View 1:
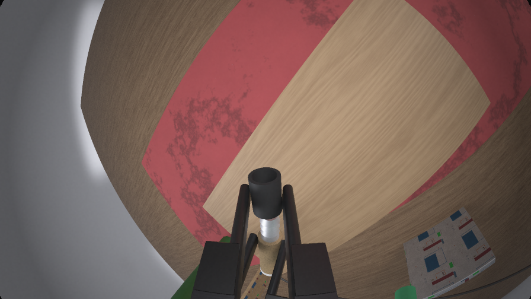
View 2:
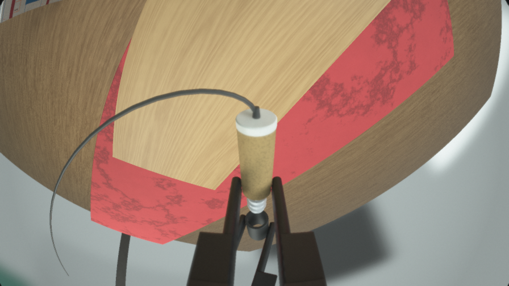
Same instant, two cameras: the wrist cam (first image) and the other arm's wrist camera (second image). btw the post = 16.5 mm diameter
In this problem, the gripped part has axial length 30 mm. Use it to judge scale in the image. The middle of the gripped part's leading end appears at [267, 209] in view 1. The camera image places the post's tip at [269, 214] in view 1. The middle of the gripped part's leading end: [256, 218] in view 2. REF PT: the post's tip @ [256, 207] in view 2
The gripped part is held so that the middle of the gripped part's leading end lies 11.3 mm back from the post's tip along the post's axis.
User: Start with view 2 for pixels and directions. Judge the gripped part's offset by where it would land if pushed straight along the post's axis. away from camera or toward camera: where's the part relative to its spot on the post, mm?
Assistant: toward camera, 5.5 mm
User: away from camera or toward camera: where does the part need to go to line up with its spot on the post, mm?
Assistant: away from camera, 5.5 mm
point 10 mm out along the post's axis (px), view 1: [269, 205]
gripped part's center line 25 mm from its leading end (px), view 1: [264, 181]
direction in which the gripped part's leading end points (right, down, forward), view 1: [0.08, 0.90, 0.42]
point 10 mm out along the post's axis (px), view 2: [256, 212]
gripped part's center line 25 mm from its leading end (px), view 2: [258, 229]
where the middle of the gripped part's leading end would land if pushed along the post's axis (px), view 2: [256, 212]
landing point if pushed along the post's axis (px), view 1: [267, 219]
